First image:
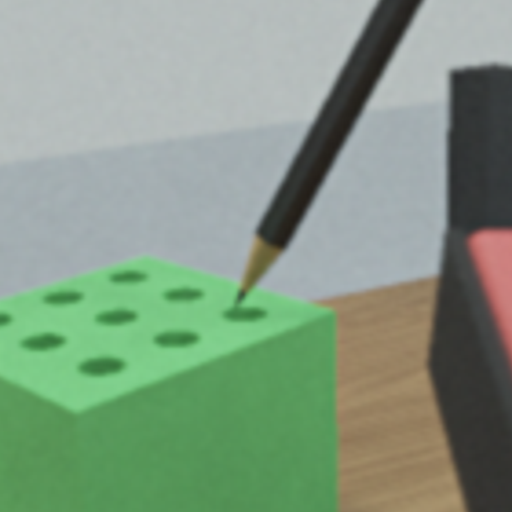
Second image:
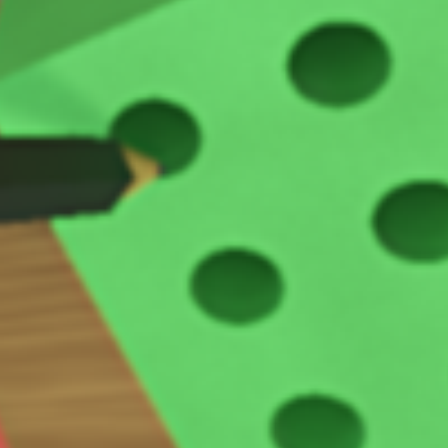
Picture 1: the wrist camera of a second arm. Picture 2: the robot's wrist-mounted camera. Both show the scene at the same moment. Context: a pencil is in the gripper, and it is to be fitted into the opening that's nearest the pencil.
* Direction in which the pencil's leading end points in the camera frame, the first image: [-0.39, 0.81, 0.43]
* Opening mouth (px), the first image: (244, 314)
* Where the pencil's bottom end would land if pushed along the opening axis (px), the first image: (236, 309)
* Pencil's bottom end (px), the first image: (236, 305)
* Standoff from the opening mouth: 0.001 m
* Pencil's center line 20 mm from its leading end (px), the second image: (96, 173)
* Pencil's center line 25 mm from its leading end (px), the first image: (278, 226)
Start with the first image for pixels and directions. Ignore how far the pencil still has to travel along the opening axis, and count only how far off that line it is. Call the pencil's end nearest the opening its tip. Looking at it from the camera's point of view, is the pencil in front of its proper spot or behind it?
behind
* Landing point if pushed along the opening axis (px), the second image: (160, 166)
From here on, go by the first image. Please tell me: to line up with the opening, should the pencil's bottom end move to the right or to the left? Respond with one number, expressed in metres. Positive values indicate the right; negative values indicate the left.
0.002
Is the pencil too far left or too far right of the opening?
left
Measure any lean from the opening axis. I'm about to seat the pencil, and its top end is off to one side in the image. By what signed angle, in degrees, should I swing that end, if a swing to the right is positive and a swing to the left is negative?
-27°
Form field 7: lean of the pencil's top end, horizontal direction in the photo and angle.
Right, 27°
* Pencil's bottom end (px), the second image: (160, 169)
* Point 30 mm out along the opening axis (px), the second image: (158, 230)
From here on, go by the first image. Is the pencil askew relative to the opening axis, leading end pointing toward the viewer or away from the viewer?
Away
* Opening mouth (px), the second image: (154, 139)
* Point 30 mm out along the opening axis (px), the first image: (240, 199)
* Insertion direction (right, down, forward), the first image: [0.06, 0.97, 0.26]
